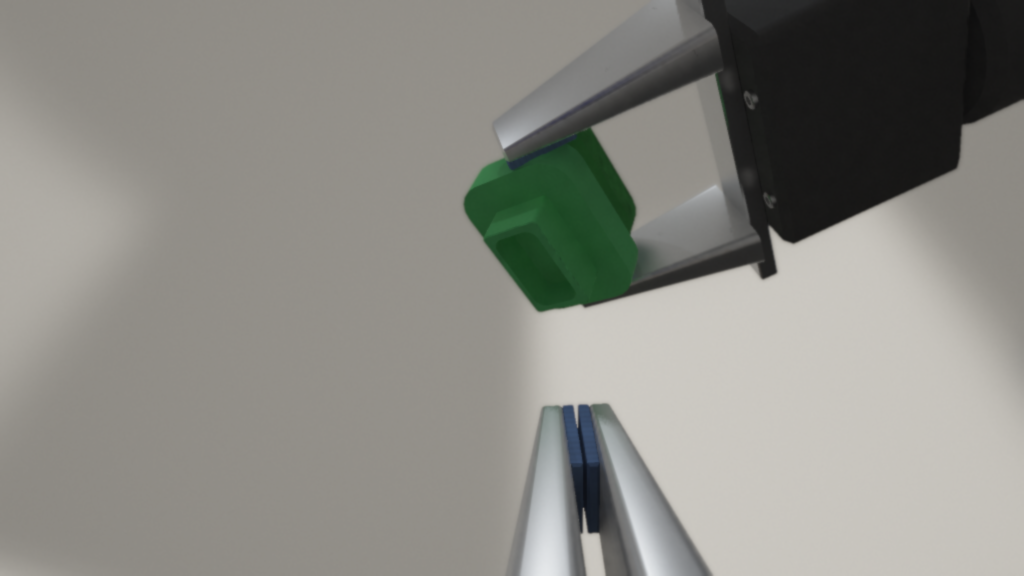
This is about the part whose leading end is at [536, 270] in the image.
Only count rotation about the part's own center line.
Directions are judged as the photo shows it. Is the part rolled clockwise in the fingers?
no
